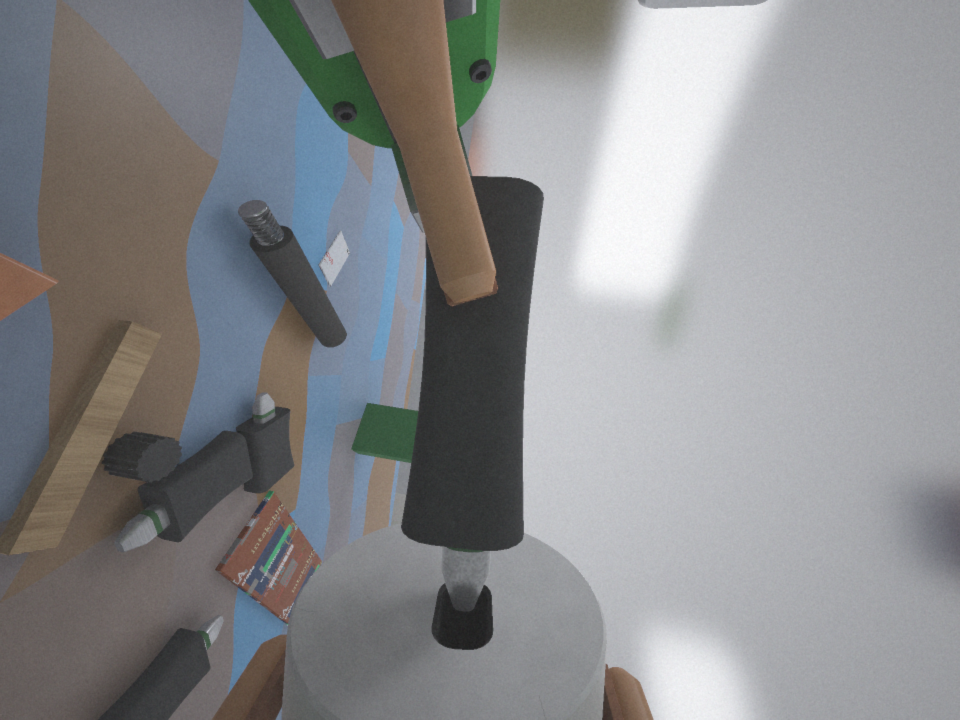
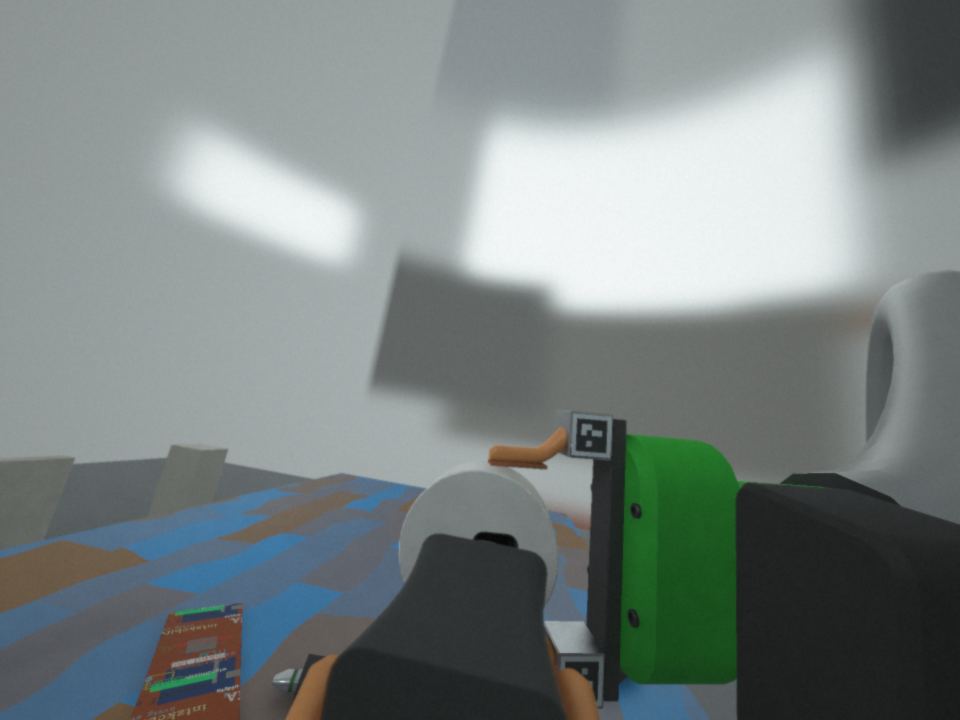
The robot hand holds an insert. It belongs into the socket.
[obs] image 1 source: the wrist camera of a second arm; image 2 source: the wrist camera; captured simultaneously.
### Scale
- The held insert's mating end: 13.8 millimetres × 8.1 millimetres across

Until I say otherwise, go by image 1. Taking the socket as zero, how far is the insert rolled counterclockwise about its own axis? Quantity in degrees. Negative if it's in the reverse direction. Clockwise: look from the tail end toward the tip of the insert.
-4.2

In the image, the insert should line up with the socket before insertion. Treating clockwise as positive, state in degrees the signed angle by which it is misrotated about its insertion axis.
+4.2°
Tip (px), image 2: (487, 547)
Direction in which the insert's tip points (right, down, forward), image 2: [0.13, 0.14, 0.98]
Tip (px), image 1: (464, 598)
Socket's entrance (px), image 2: (494, 548)
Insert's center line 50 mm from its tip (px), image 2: (458, 659)

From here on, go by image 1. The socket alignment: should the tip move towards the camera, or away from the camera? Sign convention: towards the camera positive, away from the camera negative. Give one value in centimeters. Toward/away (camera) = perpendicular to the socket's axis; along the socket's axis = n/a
0.24
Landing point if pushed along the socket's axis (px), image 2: (487, 547)
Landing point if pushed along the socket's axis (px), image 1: (464, 599)

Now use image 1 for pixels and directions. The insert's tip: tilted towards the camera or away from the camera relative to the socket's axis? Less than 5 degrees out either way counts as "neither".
neither

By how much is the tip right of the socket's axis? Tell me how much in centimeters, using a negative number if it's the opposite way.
0.01

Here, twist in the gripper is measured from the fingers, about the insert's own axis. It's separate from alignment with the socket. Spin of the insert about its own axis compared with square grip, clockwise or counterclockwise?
Clockwise
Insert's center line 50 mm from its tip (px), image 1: (483, 312)
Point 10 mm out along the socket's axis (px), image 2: (493, 561)
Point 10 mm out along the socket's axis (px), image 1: (467, 550)
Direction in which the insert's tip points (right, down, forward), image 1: [-0.06, 1.00, -0.03]
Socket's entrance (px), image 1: (463, 609)
